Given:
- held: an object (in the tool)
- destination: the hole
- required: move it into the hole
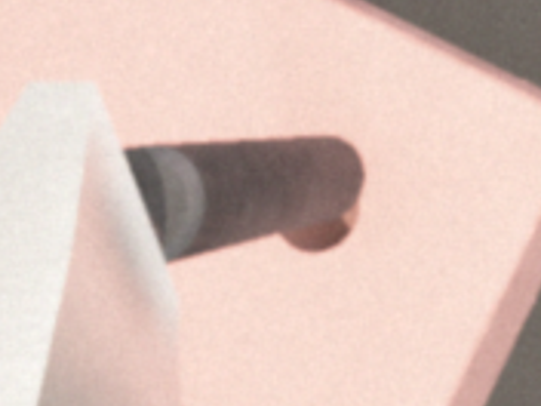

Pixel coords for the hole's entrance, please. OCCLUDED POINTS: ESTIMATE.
(316, 207)

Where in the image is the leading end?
(325, 177)

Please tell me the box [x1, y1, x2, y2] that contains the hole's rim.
[273, 162, 359, 253]

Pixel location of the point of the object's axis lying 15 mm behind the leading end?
(252, 189)

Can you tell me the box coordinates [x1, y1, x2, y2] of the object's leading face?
[292, 143, 358, 212]

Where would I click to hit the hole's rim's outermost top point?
(314, 162)

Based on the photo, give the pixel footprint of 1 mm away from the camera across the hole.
15.0

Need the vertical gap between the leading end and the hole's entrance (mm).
1

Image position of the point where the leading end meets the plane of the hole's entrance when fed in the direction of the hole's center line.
(331, 176)

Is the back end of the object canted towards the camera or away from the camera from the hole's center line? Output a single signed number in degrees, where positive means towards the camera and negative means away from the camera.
-1

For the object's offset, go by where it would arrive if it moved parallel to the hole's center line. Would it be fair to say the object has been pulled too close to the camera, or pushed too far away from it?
pulled

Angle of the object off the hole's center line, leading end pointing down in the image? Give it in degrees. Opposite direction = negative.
-1
